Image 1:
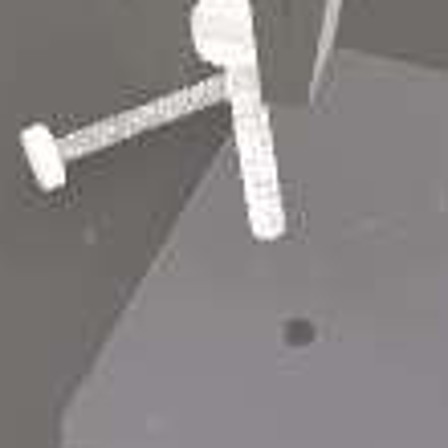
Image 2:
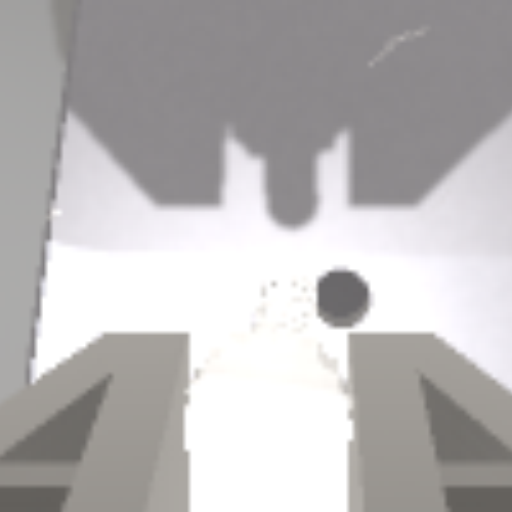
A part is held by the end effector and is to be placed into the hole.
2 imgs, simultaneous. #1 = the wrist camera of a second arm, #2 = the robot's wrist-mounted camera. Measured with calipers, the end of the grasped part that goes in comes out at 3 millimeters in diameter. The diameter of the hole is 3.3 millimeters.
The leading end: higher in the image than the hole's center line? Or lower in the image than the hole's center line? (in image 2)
Higher
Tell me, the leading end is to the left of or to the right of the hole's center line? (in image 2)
Left
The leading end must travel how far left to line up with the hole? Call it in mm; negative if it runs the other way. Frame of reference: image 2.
-3
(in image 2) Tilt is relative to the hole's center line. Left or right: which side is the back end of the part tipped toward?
Left
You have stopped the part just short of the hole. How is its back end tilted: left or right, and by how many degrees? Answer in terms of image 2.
Left, 2°
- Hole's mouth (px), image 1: (299, 332)
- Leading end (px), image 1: (267, 228)
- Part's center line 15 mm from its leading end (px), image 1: (249, 107)
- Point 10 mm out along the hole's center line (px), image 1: (291, 262)
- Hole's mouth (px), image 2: (341, 298)
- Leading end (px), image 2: (288, 295)
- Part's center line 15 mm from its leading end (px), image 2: (276, 365)
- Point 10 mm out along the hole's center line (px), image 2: (343, 340)
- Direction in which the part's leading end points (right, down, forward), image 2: [0.03, 0.00, 1.00]
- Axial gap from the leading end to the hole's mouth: 11 mm
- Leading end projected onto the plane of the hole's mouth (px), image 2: (289, 253)
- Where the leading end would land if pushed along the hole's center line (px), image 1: (277, 306)
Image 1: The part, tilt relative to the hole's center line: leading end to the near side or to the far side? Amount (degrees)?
1 deg to the near side
